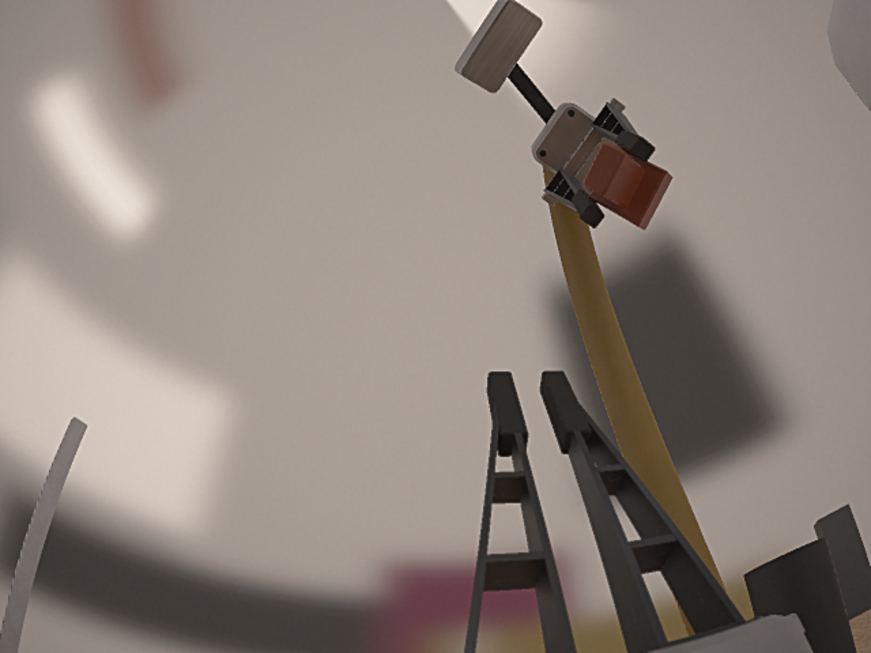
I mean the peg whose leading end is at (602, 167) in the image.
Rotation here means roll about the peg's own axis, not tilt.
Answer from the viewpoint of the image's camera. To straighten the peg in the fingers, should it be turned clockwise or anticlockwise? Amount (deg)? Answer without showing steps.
10° clockwise
